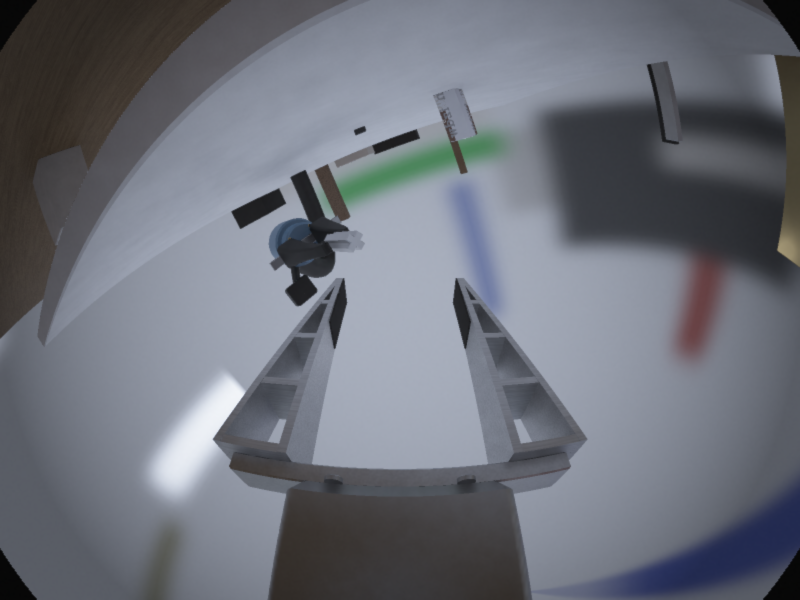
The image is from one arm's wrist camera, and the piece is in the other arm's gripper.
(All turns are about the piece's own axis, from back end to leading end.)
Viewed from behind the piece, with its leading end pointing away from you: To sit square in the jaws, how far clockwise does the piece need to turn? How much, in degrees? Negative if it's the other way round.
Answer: -28
